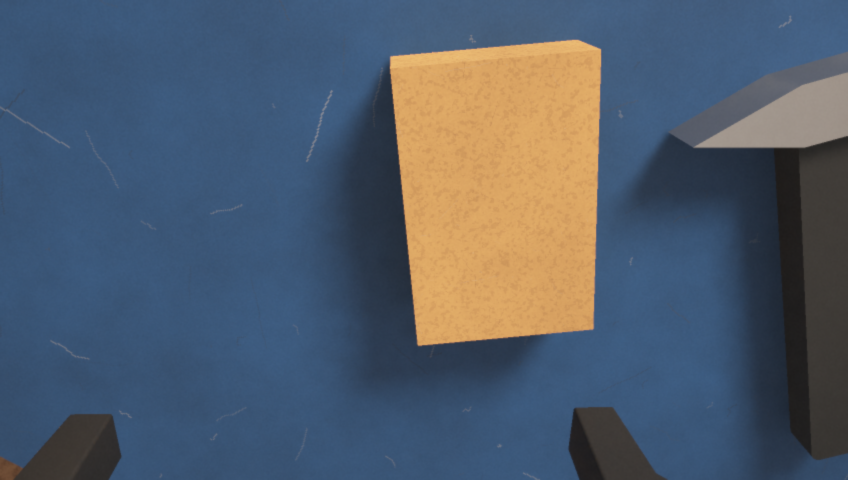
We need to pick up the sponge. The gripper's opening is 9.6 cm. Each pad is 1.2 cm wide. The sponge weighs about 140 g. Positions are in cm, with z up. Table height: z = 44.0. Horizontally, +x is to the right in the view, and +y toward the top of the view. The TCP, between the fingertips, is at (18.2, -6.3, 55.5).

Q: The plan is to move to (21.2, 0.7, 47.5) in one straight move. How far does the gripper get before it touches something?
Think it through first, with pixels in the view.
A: Path of the gripper's tip: (347, 433) to (460, 43)
Height above the table: 11.5 cm to 3.5 cm
Nothing is in the way.
Answer: All the way

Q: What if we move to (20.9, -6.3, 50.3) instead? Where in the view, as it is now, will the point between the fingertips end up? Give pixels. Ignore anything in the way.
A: (451, 310)
